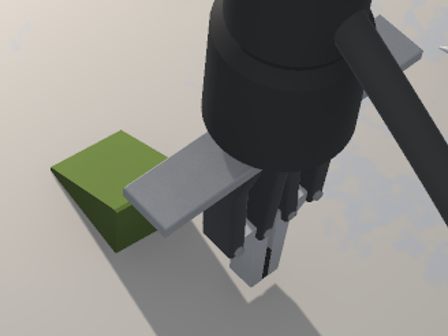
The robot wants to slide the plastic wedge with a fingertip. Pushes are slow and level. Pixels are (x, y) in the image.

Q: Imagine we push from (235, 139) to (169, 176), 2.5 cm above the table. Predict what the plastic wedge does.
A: It slides, and turns clockwise by about 10° (seen from above).
